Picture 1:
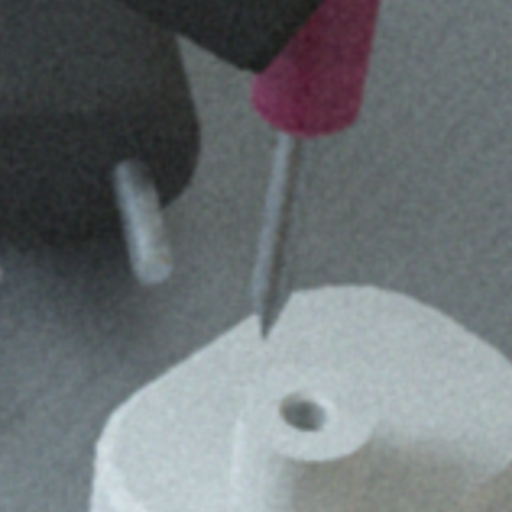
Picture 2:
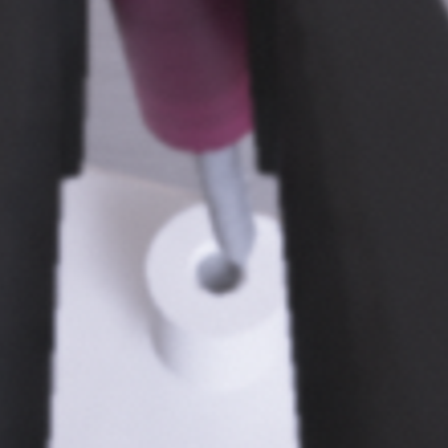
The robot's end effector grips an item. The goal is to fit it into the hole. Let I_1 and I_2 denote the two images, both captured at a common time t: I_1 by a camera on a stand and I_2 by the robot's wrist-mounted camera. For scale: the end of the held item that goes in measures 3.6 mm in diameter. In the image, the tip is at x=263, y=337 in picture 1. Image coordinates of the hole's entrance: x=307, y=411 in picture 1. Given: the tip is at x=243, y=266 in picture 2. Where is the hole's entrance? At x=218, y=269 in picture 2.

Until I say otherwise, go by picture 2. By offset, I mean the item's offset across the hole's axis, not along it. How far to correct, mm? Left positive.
2 mm
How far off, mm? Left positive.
-2 mm
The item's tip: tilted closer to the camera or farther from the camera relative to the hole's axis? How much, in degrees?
farther, 1 deg
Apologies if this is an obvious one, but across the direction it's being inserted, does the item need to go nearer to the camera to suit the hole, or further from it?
further
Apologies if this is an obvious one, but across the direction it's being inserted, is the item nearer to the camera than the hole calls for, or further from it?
nearer
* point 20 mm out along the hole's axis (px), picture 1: x=330, y=255
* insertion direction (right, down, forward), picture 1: [0.04, 0.73, 0.68]
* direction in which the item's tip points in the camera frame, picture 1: [-0.02, 0.80, 0.60]
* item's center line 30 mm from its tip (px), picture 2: x=196, y=67
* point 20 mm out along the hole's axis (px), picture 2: x=220, y=145
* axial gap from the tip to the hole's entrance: 0.009 m
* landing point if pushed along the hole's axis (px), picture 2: x=241, y=317
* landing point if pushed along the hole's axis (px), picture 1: x=254, y=405
